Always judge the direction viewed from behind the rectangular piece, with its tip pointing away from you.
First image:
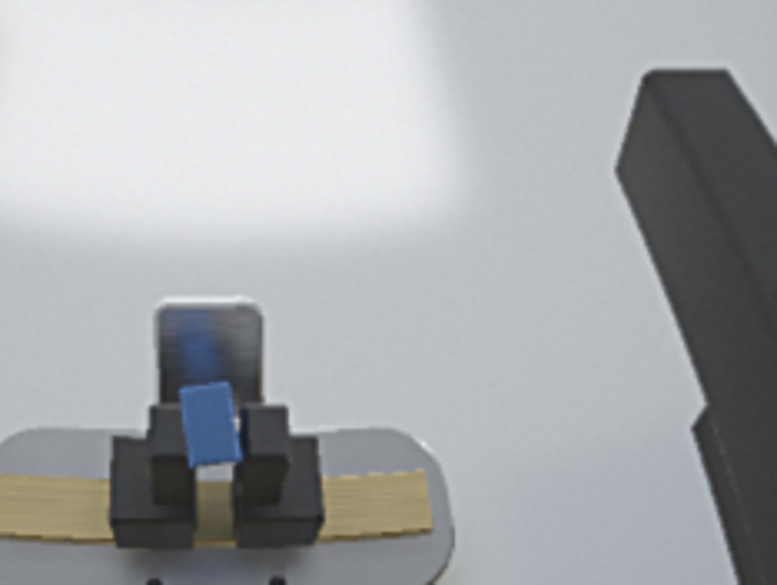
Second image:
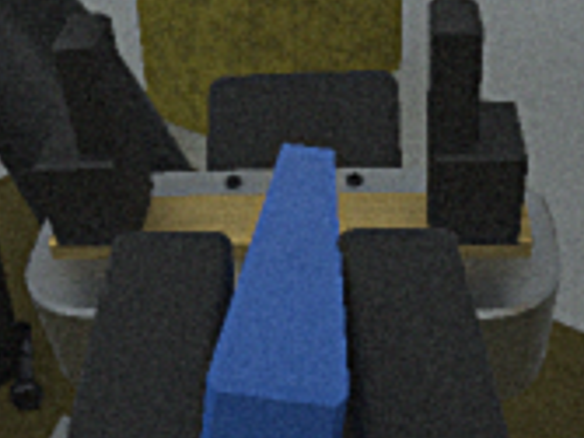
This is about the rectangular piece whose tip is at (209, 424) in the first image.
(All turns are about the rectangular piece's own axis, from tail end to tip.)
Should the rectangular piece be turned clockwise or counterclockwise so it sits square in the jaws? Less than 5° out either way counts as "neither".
Counterclockwise
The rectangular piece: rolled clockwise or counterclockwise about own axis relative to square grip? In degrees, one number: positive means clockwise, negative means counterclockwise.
8
